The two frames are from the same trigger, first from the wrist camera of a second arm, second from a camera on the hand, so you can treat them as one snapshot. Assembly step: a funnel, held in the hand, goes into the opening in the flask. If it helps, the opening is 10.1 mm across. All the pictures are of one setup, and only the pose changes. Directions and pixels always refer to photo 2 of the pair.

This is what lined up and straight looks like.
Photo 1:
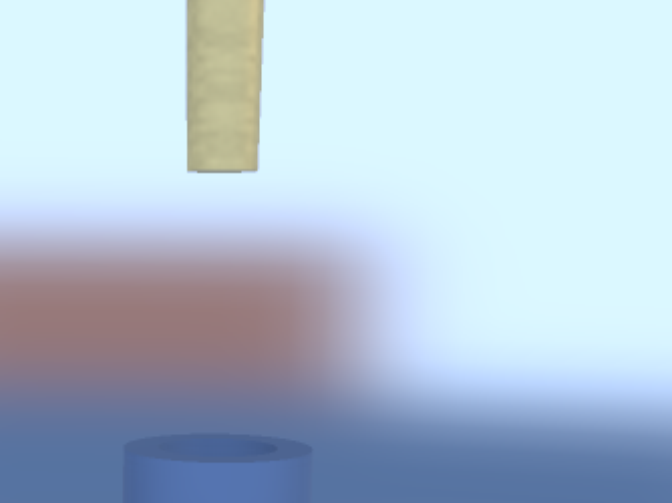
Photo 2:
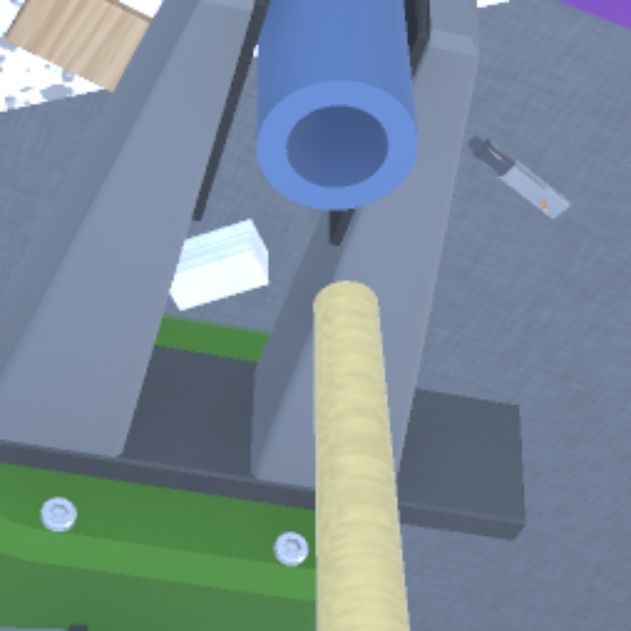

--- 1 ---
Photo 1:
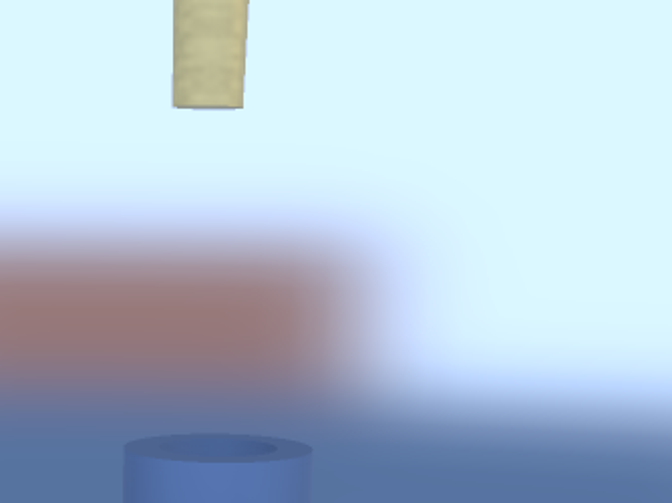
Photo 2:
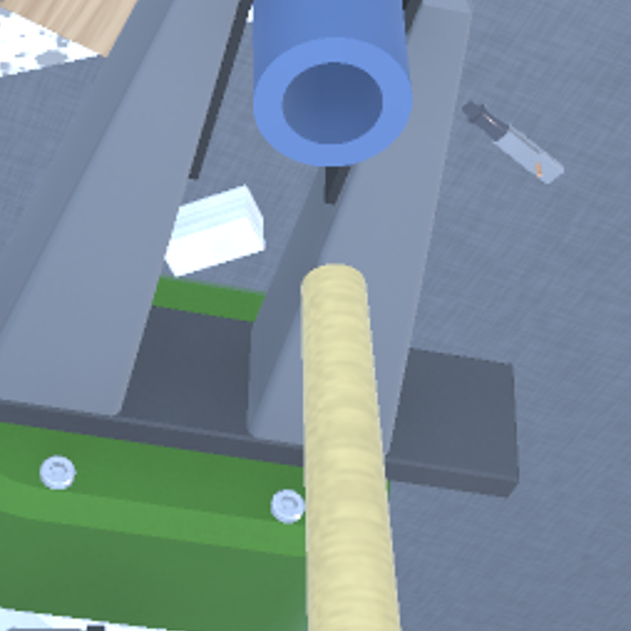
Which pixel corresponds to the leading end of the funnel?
(333, 287)

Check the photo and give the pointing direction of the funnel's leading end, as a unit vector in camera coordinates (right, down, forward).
[-0.01, -0.78, 0.62]
